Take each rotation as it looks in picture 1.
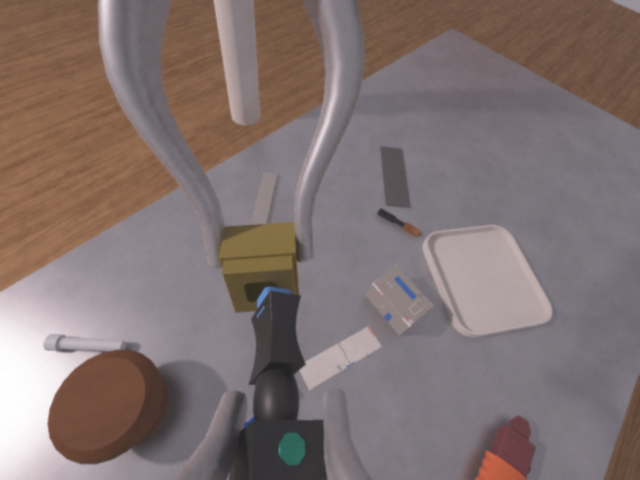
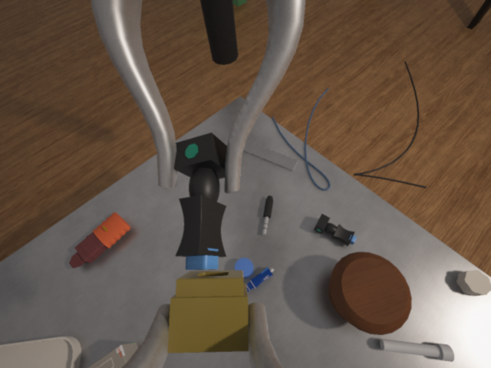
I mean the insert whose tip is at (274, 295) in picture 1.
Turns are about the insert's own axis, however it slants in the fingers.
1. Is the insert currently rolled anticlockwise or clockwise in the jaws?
clockwise
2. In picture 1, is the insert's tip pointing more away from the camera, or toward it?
away
